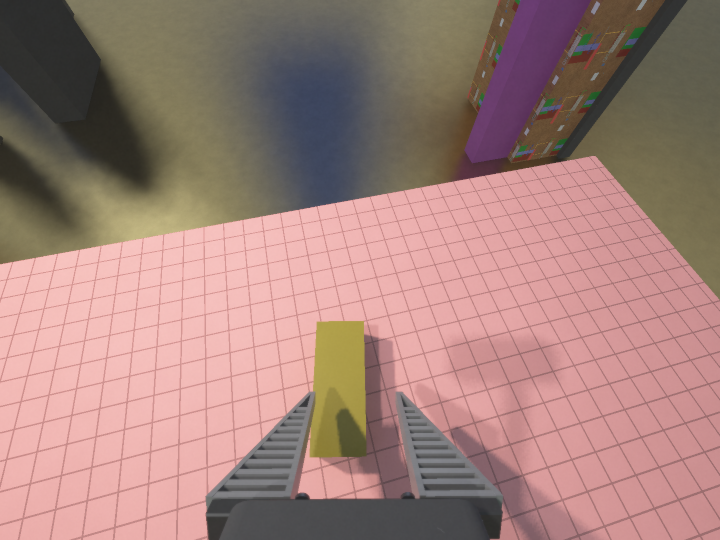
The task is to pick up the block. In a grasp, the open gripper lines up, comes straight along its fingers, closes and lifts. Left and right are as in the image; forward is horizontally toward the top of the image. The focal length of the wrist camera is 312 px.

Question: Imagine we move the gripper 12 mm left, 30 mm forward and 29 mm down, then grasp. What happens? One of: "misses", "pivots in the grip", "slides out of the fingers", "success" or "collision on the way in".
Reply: success

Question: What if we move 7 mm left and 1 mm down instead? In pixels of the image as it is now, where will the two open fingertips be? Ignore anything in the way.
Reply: (302, 397) and (382, 397)

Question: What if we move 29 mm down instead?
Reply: (320, 402) and (390, 402)

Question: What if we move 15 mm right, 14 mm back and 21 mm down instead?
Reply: (344, 427) and (418, 427)

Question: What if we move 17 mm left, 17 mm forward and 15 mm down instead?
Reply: (291, 371) and (363, 371)

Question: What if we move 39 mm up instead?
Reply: (305, 385) and (405, 385)

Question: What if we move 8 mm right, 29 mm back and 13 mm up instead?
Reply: (324, 460) and (417, 460)

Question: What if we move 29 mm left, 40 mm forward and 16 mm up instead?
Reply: (265, 317) and (343, 317)
